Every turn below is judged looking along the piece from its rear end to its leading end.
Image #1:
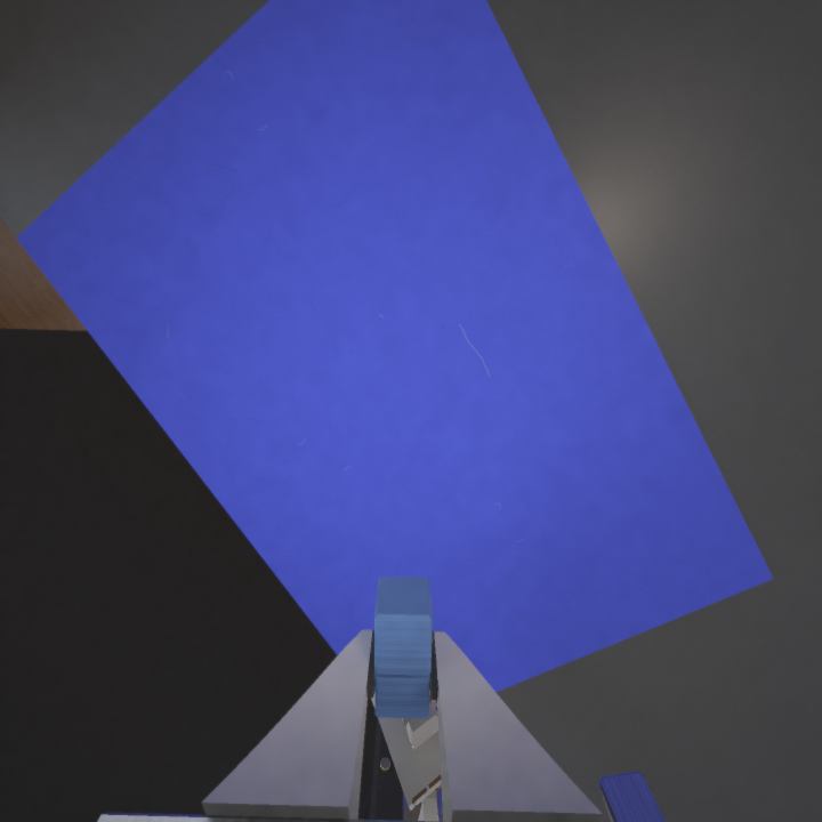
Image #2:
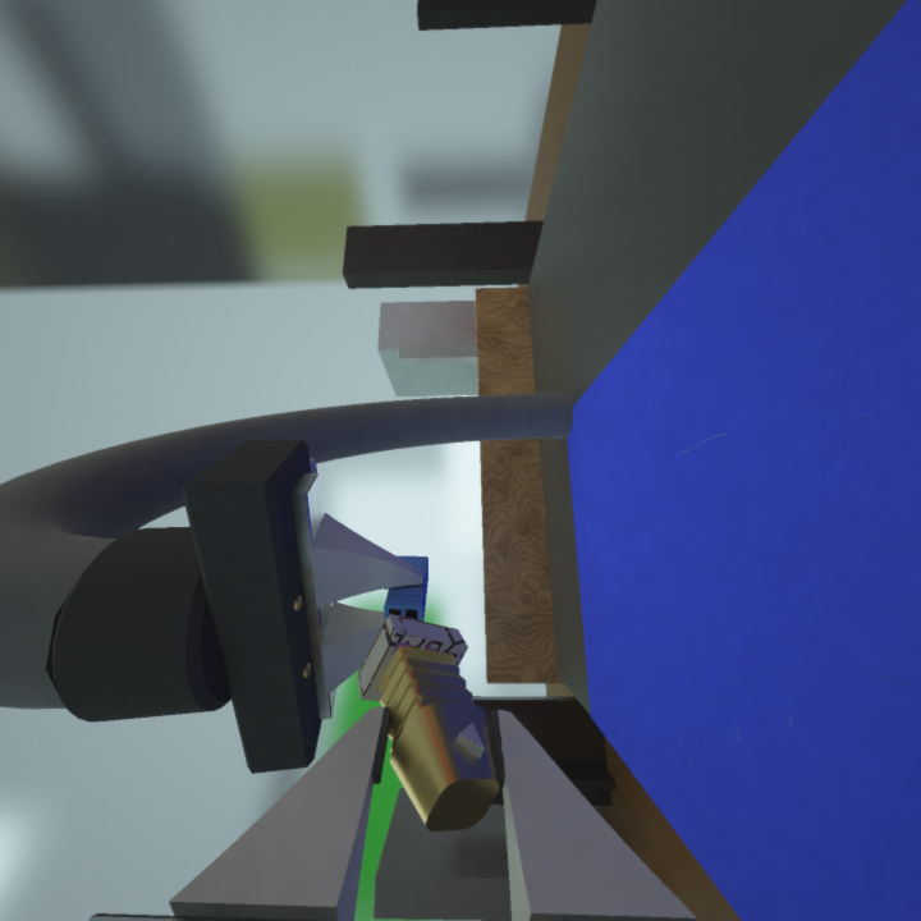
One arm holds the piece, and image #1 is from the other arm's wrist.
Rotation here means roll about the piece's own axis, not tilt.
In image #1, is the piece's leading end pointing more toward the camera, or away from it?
toward
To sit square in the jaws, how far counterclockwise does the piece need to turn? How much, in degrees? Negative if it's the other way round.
27
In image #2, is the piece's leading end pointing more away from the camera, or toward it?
away
